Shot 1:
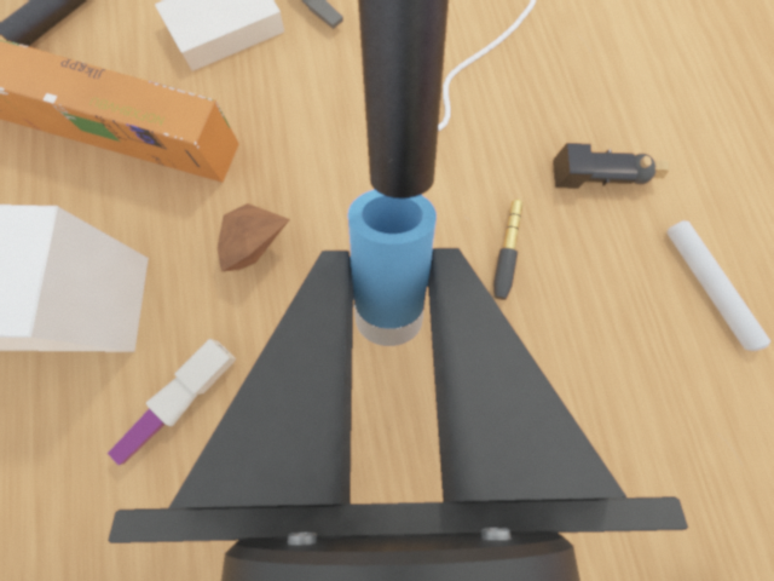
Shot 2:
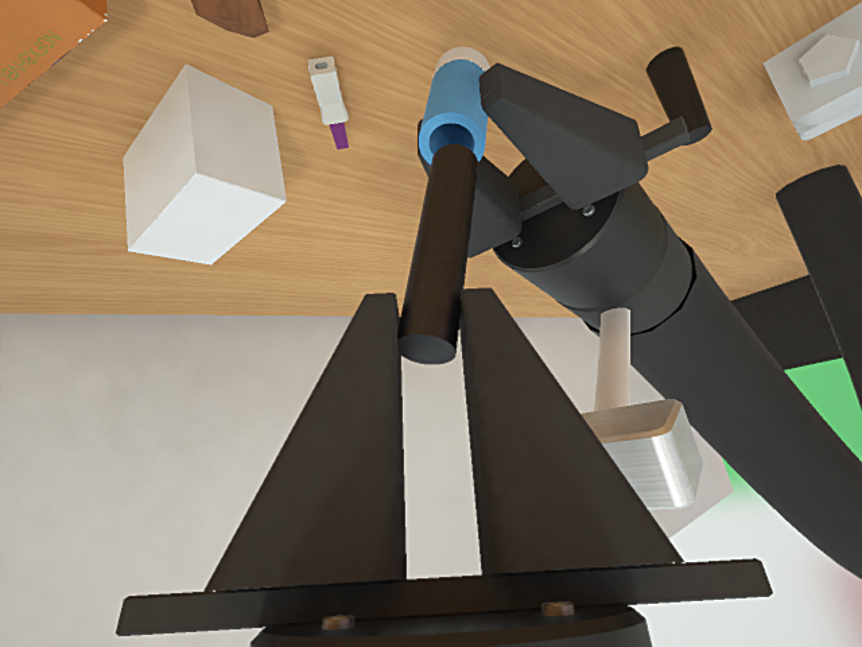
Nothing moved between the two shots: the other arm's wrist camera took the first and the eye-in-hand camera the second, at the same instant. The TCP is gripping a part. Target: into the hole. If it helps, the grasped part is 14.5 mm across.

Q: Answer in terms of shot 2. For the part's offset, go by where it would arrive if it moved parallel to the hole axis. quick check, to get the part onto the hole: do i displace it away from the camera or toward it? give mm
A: away from the camera, 1 mm

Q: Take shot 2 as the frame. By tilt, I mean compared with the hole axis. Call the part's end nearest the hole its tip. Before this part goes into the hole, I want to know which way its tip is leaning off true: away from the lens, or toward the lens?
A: Toward the lens

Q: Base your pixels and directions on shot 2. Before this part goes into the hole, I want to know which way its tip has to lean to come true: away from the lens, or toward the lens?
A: Away from the lens

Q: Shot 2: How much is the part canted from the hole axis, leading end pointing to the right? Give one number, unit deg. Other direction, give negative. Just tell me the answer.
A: 0
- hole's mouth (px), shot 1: (392, 213)
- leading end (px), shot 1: (402, 178)
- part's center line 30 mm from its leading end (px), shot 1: (403, 24)
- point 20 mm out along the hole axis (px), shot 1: (394, 136)
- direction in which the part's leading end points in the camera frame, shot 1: [0.02, 0.63, 0.78]
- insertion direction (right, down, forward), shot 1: [-0.01, 0.65, 0.76]
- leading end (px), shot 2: (455, 164)
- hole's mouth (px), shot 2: (451, 144)
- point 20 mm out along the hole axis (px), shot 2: (445, 184)
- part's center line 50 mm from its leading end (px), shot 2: (434, 295)
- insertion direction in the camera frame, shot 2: [0.12, -0.82, 0.56]
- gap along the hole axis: 11 mm
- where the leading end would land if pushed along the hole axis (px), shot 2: (458, 143)
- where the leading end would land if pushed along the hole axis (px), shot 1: (400, 216)
